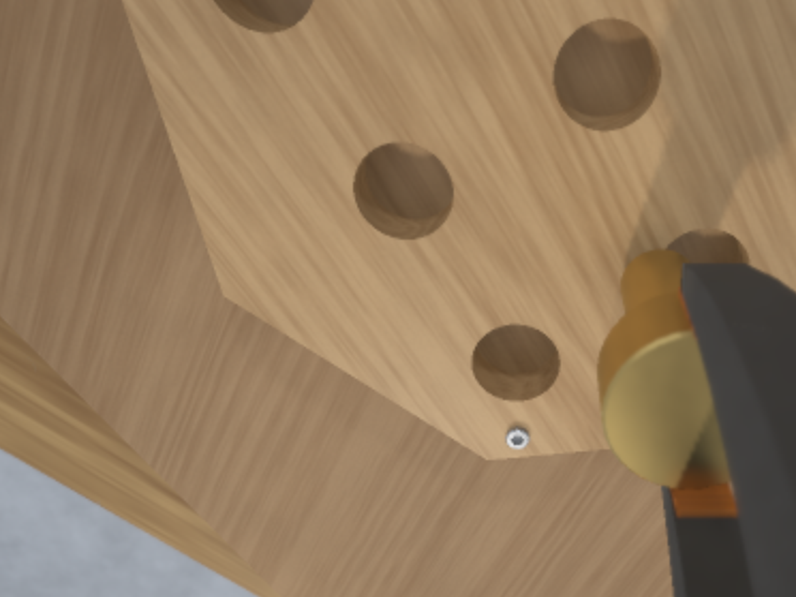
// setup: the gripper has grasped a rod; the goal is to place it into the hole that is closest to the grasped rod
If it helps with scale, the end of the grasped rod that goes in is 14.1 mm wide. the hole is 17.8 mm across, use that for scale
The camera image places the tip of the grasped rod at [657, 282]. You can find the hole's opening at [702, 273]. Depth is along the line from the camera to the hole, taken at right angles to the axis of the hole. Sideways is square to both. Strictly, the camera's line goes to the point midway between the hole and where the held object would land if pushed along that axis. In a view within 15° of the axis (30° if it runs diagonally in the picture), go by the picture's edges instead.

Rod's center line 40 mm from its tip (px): [692, 398]
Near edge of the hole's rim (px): [686, 232]
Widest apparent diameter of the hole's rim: 97 px
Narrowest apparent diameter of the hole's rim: 84 px
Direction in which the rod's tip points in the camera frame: [0.02, -0.49, 0.87]
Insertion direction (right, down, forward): [0.00, -0.49, 0.87]
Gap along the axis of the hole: 1.6 mm
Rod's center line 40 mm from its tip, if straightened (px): [698, 398]
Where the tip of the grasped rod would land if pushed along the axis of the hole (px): [656, 278]
